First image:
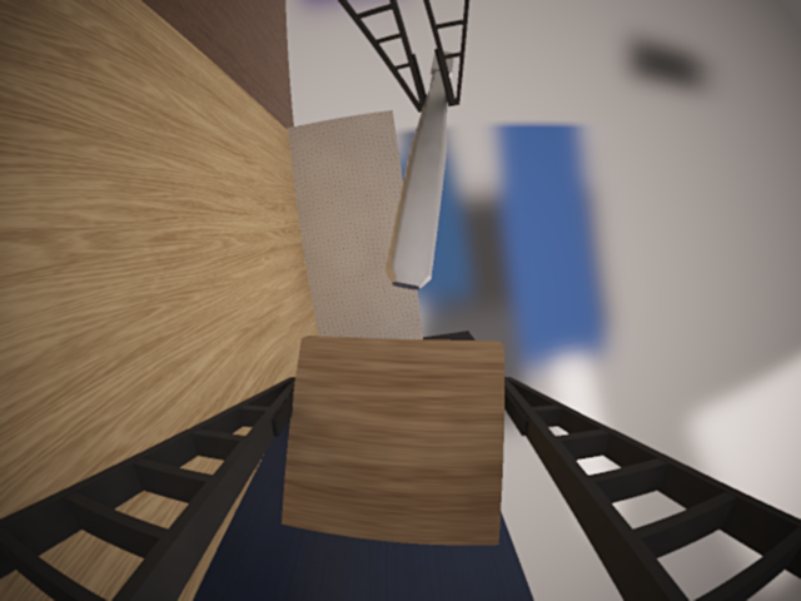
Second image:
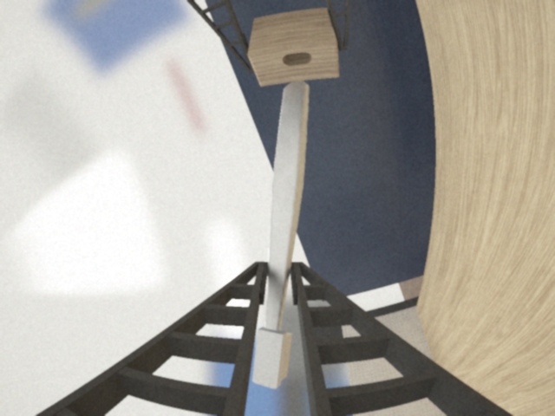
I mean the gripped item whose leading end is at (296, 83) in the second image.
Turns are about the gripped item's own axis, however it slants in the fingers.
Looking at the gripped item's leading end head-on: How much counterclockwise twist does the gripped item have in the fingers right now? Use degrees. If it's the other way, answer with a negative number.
-24
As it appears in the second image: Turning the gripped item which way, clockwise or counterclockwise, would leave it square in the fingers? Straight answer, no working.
clockwise
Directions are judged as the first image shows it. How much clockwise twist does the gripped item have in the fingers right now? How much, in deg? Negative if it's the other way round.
24
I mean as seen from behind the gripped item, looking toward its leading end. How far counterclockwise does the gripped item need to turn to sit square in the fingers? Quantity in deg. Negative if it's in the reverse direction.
-24
